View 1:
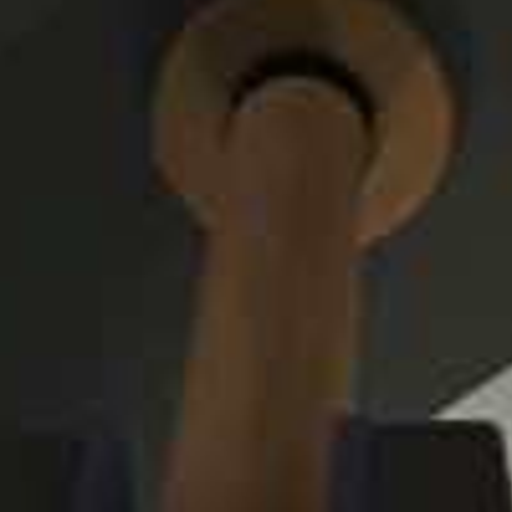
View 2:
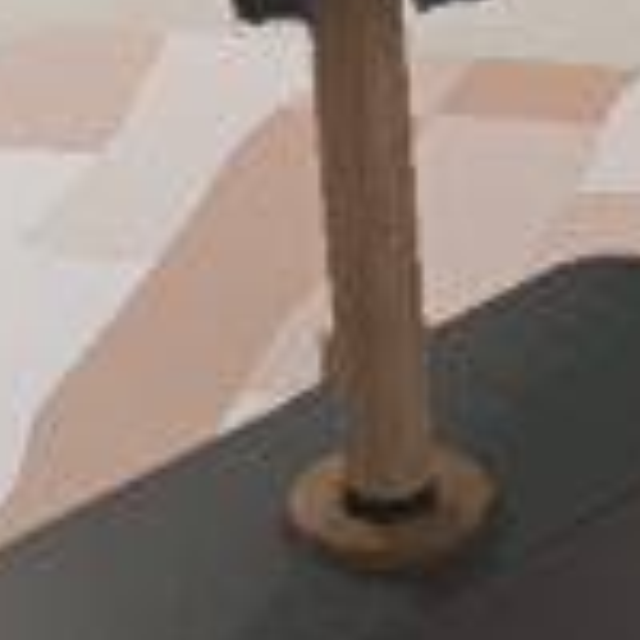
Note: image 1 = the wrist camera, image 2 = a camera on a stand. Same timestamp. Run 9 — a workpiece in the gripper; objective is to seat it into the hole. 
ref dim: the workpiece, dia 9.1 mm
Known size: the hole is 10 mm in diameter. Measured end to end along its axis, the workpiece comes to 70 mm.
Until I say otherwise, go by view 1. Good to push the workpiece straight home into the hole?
Yes. It's lined up and straight, so push it straight in.
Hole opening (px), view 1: (300, 123)
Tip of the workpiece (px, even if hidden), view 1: (298, 134)
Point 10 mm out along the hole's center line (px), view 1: (293, 184)
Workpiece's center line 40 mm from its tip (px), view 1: (263, 439)
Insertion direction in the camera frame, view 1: [-0.04, -0.61, 0.79]
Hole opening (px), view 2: (389, 493)
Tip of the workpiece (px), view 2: (389, 480)
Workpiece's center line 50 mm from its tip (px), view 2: (356, 25)
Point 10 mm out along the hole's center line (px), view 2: (383, 407)
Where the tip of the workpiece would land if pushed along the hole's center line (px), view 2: (390, 491)
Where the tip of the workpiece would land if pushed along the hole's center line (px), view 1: (299, 127)
